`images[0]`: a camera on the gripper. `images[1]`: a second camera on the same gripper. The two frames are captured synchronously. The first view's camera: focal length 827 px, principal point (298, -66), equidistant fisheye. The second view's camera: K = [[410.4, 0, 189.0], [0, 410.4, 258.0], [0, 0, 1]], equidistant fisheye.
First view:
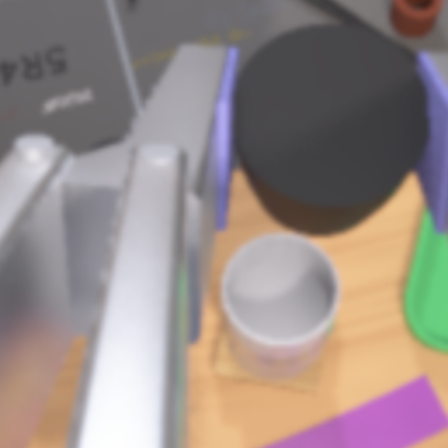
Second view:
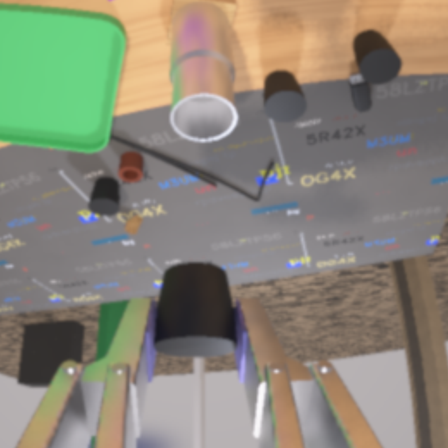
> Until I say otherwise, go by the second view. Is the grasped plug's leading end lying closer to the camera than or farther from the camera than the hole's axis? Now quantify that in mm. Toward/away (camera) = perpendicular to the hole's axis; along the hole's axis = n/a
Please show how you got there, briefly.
Leading end at (195, 276), hole at (203, 118)
Gap along the axis ≈ 88.4 mm
Pushed straight in, it lands at (193, 126)
Its miss has a component of 7.9 px farther from the camera
Scale that way ≈ 1.3 px/mm
Offset = 7.9 / 1.3 = 6.1 mm
Answer: 6.1 mm farther
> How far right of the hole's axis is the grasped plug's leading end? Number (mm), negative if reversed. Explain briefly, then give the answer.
Leading end at (195, 276), hole at (203, 118)
Gap along the axis ≈ 88.4 mm
Pushed straight in, it lands at (193, 126)
Its miss has a component of 9.9 px left
Scale that way ≈ 1.86 px/mm
Offset = 9.9 / 1.86 = 5.3 mm
Answer: -5.3
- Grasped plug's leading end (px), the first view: (319, 173)
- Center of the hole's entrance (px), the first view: (281, 288)
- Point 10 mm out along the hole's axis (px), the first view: (282, 281)
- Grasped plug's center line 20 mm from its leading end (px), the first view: (326, 136)
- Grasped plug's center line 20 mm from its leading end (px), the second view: (195, 320)
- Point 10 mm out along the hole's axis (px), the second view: (204, 131)
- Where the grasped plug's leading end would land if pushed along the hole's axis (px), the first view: (299, 269)
